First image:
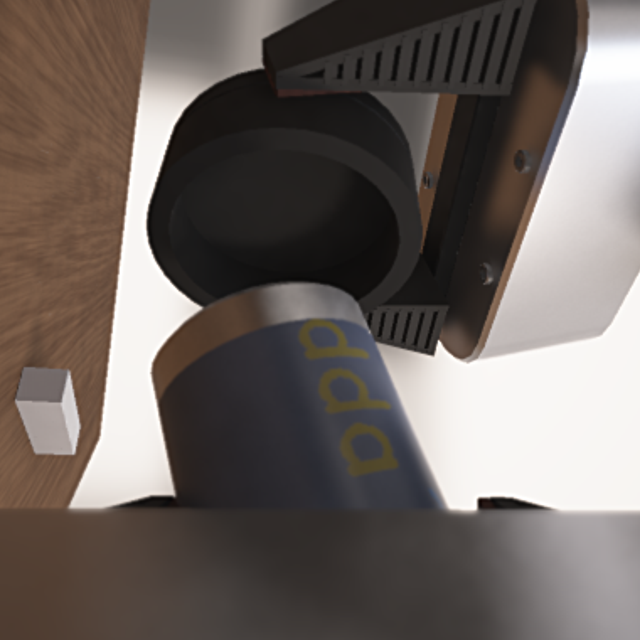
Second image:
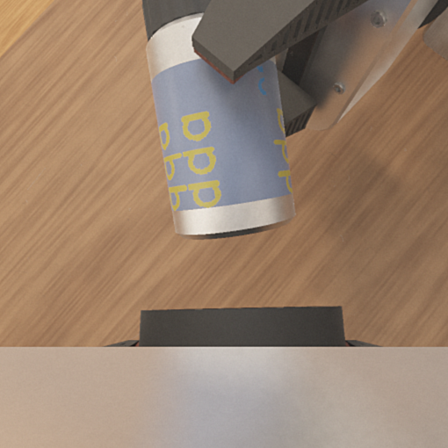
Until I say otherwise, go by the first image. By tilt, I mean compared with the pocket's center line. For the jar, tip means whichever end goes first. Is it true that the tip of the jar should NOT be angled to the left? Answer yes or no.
yes

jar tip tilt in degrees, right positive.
-21

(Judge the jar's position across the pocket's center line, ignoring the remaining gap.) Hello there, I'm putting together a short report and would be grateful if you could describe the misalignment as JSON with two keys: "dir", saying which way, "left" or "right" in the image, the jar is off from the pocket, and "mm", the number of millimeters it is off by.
{"dir": "left", "mm": 4}

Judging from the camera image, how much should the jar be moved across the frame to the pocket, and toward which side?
4 mm toward the right

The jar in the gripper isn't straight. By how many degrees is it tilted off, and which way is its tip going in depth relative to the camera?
7°, tip toward the camera

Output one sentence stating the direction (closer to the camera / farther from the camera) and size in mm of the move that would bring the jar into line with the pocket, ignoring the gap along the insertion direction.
Move it 1 mm closer to the camera.
